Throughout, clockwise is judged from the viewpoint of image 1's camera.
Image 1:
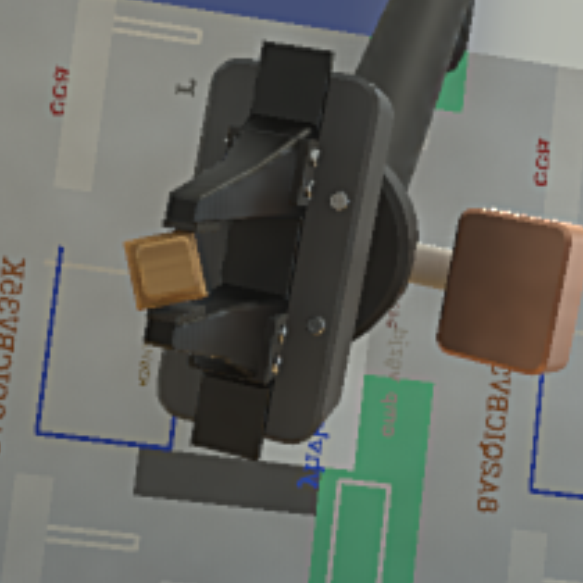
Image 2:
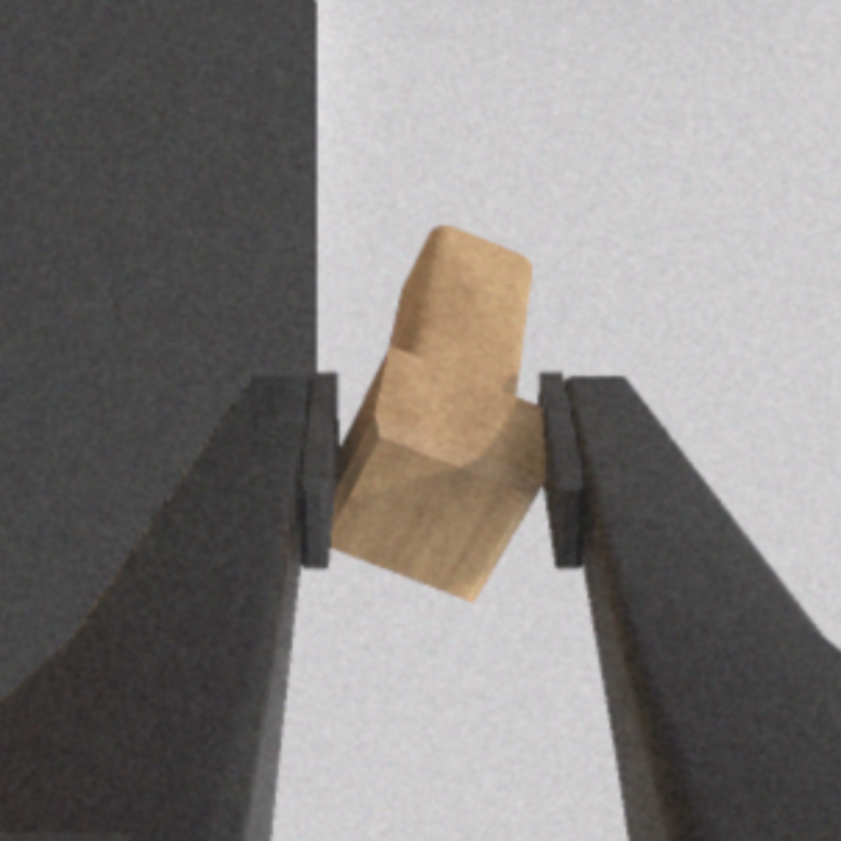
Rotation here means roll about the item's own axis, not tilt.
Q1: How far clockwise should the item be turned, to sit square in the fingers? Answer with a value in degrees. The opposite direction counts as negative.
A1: 21.9
